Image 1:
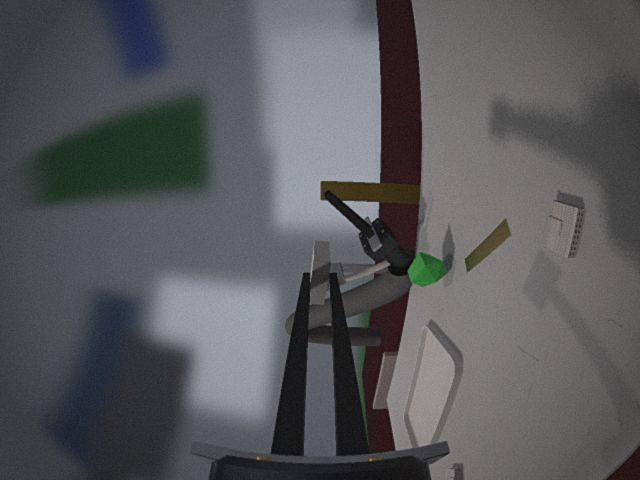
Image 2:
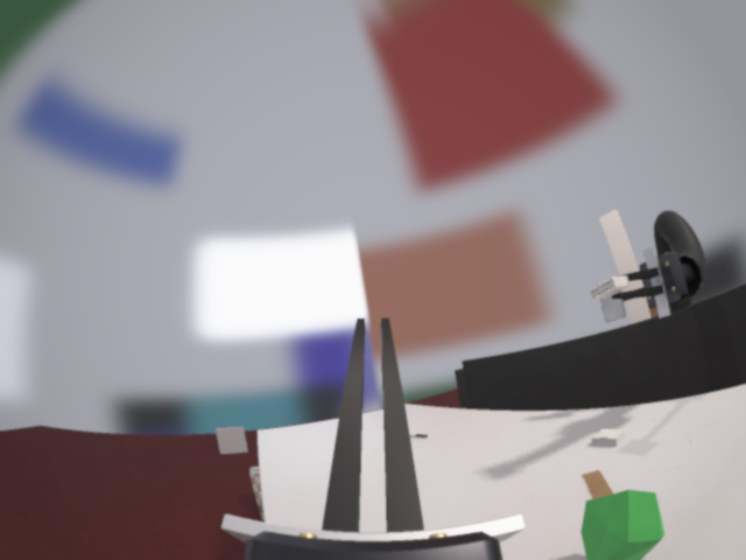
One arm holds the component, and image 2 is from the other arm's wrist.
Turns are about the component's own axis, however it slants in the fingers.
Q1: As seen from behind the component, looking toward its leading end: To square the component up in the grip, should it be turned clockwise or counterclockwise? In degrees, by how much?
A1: 6° counterclockwise
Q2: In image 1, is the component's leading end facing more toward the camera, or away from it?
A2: Away
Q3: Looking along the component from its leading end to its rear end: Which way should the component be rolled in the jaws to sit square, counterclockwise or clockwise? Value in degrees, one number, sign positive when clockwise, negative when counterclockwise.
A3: 6
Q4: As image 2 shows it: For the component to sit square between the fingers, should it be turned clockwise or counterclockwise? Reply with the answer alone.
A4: Clockwise
